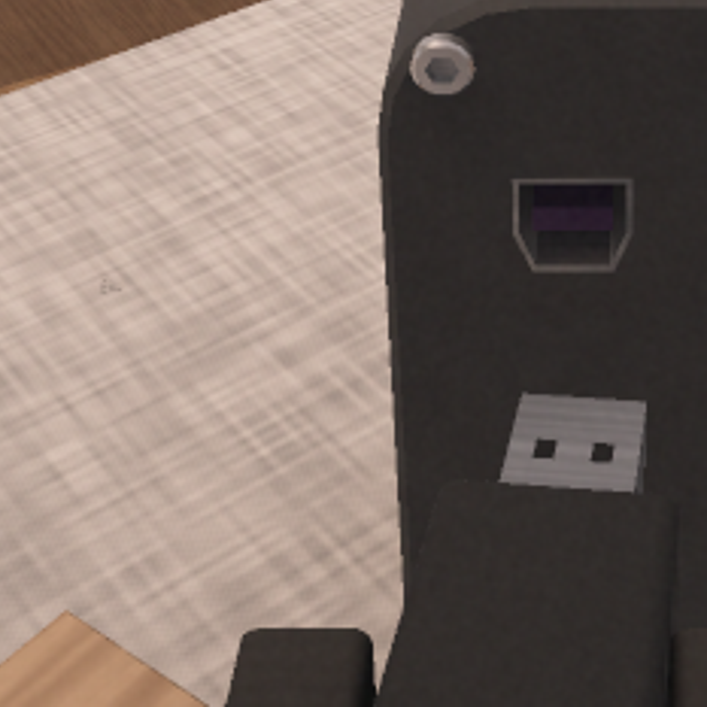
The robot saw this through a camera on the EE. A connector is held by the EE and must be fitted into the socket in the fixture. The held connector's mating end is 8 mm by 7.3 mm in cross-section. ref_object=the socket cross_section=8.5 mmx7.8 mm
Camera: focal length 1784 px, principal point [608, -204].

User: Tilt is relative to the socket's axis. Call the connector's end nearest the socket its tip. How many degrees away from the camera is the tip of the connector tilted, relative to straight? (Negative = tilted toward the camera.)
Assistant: 6°
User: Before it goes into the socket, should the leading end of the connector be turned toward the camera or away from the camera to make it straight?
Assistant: toward
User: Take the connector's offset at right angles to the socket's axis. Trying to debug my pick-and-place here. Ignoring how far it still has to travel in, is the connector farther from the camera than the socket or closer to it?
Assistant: Closer
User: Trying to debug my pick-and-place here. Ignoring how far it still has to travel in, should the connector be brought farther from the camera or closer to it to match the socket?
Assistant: Farther
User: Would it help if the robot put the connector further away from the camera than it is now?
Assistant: Yes
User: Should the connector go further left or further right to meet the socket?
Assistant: left
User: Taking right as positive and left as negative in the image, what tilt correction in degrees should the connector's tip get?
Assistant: -6°
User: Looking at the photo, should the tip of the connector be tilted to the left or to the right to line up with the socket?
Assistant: To the left.
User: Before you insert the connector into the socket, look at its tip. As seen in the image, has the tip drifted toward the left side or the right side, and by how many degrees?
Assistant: The right side, 6 degrees
